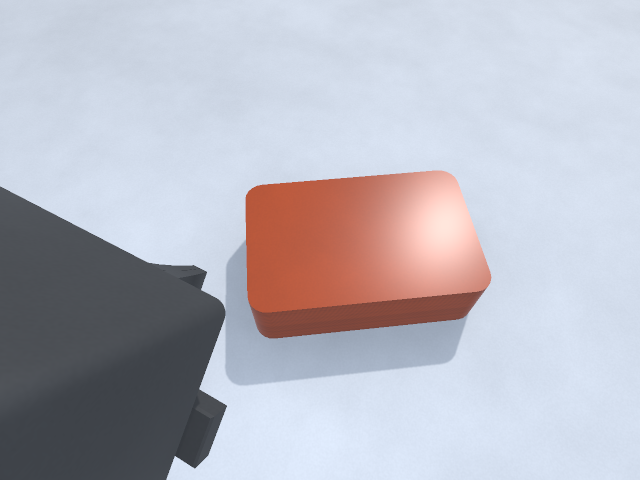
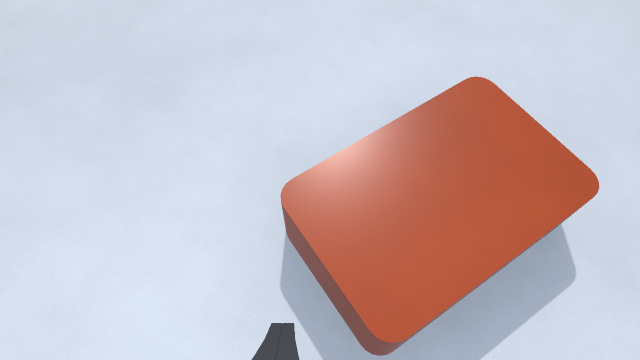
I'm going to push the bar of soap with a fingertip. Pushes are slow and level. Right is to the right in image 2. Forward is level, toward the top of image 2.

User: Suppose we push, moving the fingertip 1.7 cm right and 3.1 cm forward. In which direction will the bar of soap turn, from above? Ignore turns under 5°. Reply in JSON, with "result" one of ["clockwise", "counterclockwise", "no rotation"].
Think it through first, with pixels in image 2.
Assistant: The push goes from (283, 336) to (341, 235).
In image 2, it goes mostly up.
The center of mass is at (431, 206). Projected to the push's height, it's at (435, 199).
The push's line passes left of the center of mass.
Pushing up, left of the center of mass, turns it clockwise.
Answer: {"result": "clockwise"}
